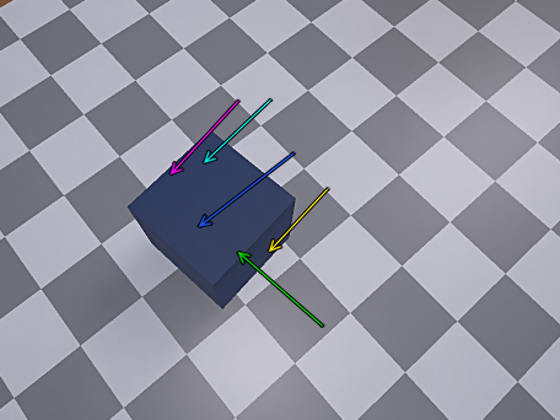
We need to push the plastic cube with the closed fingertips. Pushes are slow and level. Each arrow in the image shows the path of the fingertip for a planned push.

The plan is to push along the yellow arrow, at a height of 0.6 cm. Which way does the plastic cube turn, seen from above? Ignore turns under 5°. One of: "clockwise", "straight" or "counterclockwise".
clockwise
